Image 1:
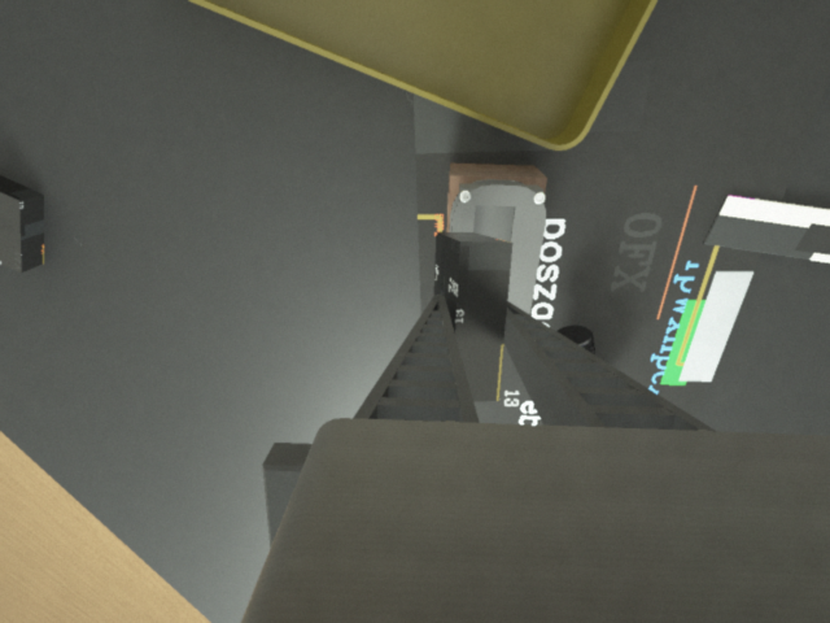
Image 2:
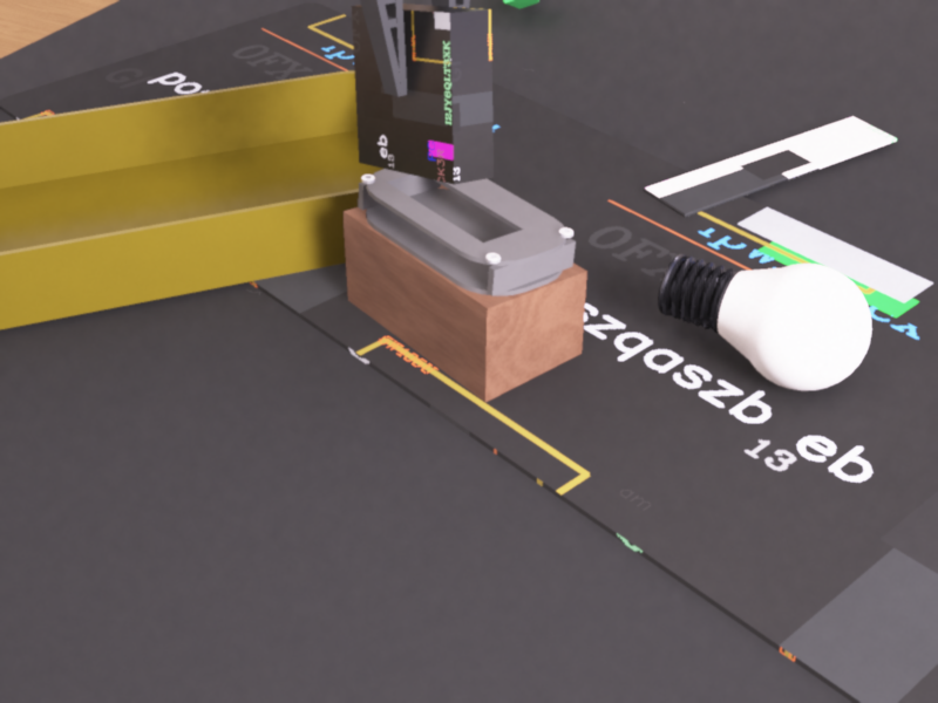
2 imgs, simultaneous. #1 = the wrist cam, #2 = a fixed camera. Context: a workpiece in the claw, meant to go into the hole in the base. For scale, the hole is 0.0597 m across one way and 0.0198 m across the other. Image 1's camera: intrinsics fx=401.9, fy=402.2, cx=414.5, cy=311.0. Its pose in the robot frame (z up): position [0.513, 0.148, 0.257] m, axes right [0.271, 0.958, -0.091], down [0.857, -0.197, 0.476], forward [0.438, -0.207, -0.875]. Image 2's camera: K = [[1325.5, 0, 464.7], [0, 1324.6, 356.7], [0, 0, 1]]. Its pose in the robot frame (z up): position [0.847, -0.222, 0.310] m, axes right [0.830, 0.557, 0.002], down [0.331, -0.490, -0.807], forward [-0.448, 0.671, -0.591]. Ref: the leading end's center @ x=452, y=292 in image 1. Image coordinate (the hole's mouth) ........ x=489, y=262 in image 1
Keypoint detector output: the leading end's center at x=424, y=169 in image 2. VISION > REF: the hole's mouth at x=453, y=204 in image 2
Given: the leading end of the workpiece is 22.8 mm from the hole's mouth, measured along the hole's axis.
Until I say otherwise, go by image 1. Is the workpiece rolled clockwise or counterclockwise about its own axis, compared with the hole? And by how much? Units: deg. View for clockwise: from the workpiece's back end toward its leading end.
1 degree clockwise

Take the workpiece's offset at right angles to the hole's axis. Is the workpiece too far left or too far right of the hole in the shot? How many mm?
Left, 21.9 mm

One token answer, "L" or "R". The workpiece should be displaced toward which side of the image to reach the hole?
R
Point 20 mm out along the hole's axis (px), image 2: x=456, y=157
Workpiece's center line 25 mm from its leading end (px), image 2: x=421, y=100

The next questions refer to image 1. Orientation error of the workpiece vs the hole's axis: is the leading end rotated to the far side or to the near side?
Far side

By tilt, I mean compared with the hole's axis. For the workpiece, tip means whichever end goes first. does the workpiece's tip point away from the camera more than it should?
yes
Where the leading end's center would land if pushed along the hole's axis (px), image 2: x=421, y=225
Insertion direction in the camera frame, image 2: [-0.07, 0.83, 0.55]
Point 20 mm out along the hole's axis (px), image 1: x=495, y=278
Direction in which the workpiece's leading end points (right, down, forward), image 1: [-0.09, -0.25, 0.97]
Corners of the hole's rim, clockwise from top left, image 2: x=386, y=181, x=425, y=170, x=523, y=229, x=483, y=242
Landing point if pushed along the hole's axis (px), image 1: x=448, y=274

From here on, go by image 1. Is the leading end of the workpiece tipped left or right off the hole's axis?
Left
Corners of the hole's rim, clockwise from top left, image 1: x=475, y=205, x=515, y=206, x=501, y=312, x=466, y=312
